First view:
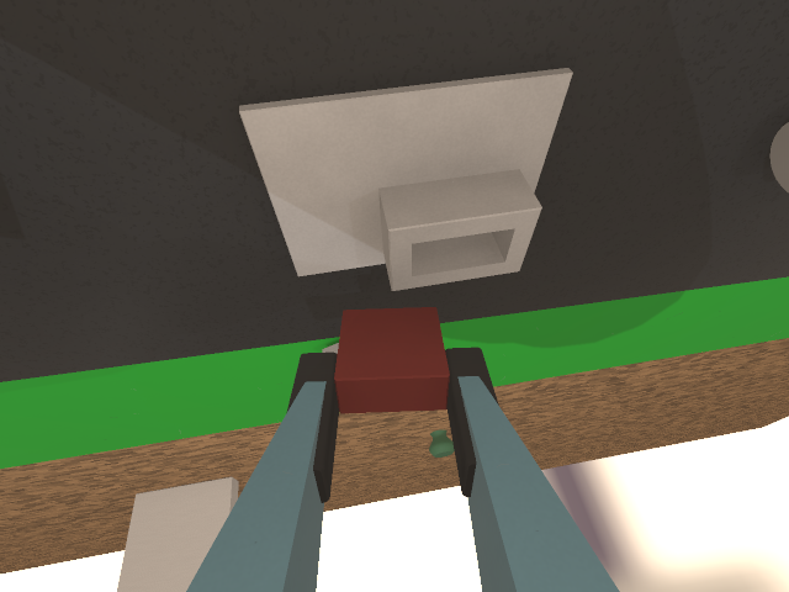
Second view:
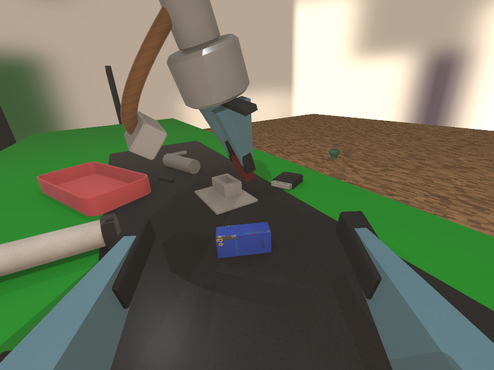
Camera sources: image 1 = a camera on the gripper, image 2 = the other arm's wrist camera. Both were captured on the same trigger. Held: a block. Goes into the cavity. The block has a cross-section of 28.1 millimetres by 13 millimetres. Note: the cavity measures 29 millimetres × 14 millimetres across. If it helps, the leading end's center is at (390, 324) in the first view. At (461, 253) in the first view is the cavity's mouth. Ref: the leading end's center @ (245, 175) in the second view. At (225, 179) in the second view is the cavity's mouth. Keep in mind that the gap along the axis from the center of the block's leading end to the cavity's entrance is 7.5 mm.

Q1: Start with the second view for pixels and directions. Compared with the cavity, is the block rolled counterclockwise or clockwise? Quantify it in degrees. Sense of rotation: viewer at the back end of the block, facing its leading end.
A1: clockwise, 2 degrees
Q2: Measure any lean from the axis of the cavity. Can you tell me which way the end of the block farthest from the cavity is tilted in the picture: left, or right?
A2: Left
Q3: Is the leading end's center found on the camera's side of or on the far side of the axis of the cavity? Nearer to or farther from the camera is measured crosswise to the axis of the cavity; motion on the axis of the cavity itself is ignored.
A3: camera's side
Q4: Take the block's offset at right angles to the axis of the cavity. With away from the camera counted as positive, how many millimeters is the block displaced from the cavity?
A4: -11 mm
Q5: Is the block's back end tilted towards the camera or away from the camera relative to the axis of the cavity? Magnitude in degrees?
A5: towards, 15 degrees
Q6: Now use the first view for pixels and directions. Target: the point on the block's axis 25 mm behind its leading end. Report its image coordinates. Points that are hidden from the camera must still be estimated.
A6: (392, 385)
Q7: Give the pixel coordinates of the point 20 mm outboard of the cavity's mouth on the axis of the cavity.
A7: (482, 310)
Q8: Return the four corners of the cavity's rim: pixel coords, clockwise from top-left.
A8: (411, 243), (515, 228), (505, 262), (411, 276)
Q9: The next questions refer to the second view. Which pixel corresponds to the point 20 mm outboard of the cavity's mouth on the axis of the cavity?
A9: (224, 165)
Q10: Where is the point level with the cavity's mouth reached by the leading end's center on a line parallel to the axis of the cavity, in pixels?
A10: (246, 180)
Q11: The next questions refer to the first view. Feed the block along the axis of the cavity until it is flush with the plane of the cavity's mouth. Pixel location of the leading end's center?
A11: (386, 305)
